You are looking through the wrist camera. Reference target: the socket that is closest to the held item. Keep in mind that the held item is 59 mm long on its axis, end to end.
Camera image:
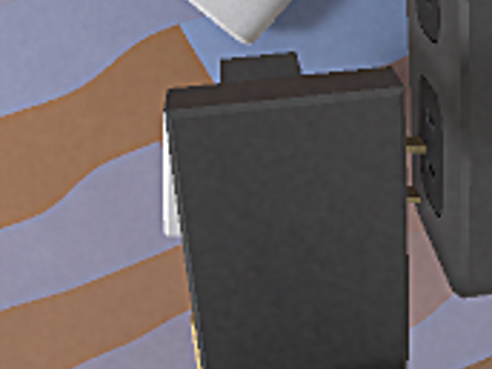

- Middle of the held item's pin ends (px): [421, 169]
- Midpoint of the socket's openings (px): [430, 145]
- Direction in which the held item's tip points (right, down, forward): [1.00, 0.00, 0.06]
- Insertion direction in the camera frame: [0.99, -0.10, -0.04]
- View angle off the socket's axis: 78°
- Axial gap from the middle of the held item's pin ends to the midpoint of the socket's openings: 2.1 mm
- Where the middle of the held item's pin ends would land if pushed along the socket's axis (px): [429, 168]
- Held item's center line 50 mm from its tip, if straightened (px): [205, 191]

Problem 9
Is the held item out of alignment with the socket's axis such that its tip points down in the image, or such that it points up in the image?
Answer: Down

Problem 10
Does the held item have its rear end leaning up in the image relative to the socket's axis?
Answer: Yes

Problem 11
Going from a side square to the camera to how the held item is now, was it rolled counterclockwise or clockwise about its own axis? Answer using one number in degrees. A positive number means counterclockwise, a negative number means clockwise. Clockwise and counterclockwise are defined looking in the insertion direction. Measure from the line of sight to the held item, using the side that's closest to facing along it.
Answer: -24

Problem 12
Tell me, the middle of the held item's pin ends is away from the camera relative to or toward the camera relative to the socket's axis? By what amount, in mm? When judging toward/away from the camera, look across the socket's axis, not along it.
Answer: Hard to tell from this view: somewhere between 2.0 mm toward and 12.0 mm away. A closer look or another angle would help.

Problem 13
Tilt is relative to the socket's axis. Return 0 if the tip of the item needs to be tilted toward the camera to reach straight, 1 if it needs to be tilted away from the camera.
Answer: 0

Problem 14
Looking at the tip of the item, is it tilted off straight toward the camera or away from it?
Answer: Away

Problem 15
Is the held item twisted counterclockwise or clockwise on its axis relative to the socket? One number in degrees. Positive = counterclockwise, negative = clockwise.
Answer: 0
